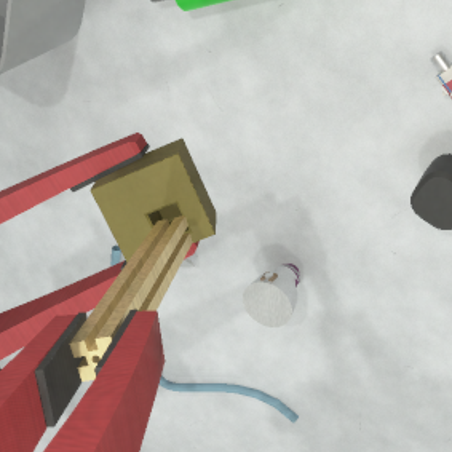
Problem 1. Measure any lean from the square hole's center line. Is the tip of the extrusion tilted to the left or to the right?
The tip is tilted to the right.
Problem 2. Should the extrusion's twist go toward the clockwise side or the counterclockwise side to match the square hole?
counterclockwise
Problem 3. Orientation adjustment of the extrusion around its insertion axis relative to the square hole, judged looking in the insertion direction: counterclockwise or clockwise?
counterclockwise
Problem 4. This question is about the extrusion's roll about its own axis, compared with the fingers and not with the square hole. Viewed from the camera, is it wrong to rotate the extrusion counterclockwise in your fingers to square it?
Yes
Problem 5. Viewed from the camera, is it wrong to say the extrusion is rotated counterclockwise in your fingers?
No
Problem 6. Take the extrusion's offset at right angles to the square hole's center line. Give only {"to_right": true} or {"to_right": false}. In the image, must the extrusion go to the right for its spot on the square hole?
{"to_right": false}
